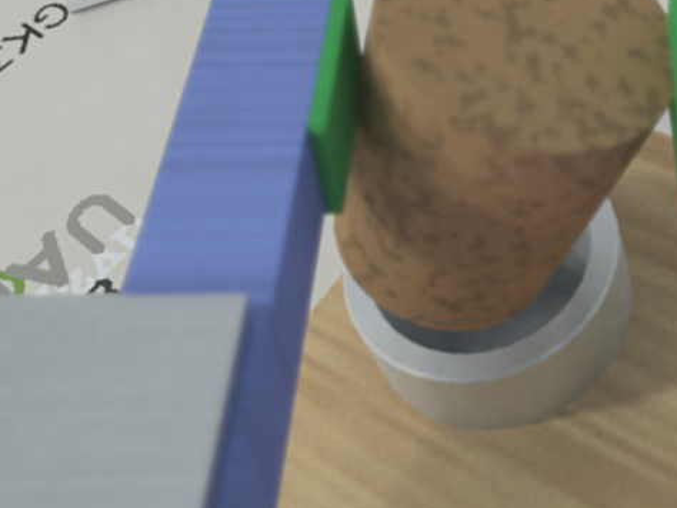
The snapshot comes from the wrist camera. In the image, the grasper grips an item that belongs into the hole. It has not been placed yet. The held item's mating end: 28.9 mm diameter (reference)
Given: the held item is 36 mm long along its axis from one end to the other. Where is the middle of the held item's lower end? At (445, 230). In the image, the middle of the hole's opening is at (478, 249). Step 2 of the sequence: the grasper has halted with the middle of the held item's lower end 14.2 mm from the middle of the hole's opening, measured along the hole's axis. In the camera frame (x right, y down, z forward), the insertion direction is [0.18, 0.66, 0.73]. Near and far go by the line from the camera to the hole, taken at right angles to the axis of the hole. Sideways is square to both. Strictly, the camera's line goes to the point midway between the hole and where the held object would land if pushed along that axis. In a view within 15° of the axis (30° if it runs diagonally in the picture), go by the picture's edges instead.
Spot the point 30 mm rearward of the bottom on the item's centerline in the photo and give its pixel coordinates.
(514, 66)
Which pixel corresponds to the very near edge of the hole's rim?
(518, 341)
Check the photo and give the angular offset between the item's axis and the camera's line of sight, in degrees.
36 degrees
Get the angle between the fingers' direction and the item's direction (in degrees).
85 degrees
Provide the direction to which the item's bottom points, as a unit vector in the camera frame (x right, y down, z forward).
[-0.29, 0.65, 0.70]
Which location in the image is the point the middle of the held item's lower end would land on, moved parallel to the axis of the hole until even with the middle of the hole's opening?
(472, 291)
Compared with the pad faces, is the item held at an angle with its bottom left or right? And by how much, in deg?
left, 17 degrees
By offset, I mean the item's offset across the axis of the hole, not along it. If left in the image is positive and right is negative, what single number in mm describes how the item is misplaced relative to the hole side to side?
+2.8 mm
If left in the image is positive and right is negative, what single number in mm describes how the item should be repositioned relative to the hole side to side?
-2.8 mm
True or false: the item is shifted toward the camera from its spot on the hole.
True
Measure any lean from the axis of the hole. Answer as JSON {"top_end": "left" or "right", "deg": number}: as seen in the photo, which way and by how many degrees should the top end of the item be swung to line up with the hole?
{"top_end": "left", "deg": 25}
